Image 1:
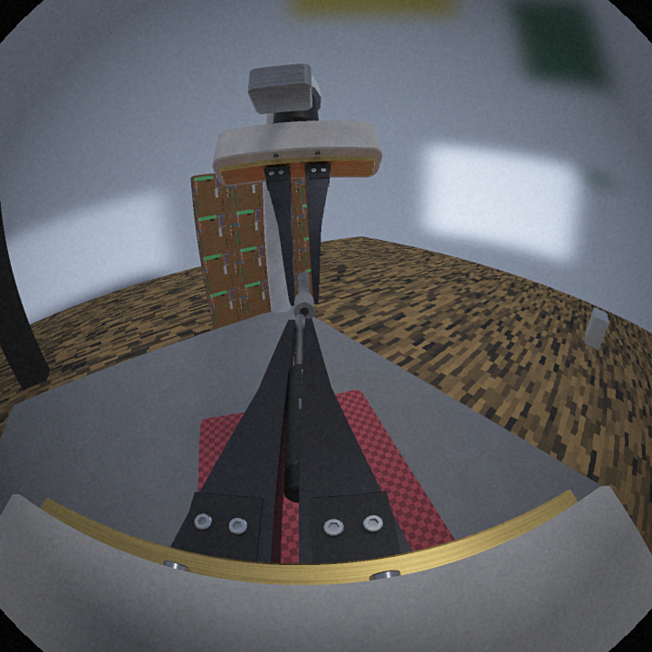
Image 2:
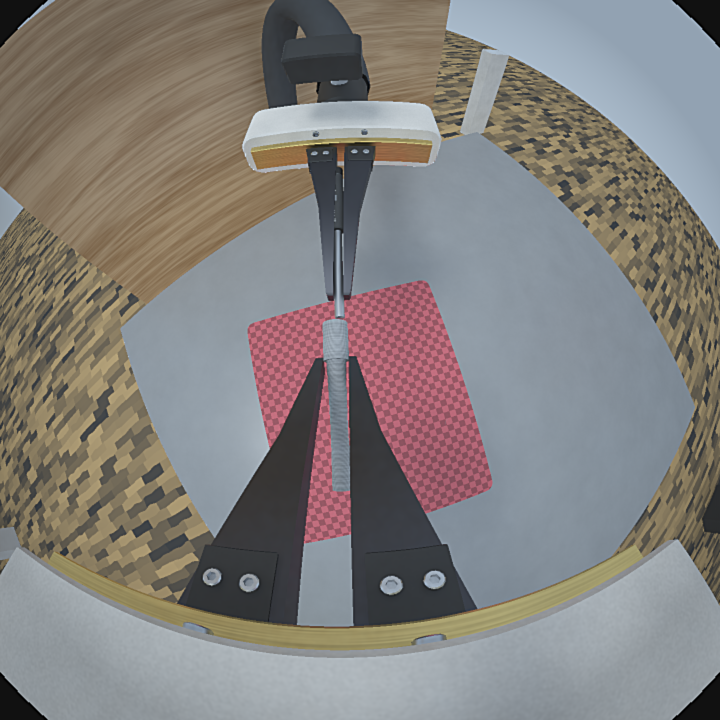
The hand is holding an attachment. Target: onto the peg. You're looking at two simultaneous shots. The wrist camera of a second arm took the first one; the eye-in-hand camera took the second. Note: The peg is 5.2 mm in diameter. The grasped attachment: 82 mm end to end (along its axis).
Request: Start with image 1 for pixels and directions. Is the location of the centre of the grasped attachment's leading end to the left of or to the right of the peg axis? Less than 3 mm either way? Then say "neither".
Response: neither
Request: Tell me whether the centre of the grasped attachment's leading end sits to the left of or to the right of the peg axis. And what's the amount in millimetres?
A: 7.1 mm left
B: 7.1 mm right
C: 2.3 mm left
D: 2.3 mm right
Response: D
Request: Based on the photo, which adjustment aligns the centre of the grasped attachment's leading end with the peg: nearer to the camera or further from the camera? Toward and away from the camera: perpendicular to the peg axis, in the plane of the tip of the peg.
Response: Further
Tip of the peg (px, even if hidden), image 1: (300, 317)
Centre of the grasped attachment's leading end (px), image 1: (304, 312)
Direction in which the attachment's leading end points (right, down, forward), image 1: [0.08, 0.42, -0.90]
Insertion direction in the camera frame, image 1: [0.08, 0.42, -0.90]
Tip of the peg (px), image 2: (339, 319)
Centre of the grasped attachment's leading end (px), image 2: (335, 323)
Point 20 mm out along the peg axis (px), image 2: (341, 356)
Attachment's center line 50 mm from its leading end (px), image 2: (339, 423)
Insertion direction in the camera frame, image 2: [-0.05, -0.98, 0.20]
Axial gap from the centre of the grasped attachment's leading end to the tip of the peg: 2.8 mm
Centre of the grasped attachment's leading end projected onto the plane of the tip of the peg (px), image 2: (334, 317)
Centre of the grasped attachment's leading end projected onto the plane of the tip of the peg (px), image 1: (304, 313)
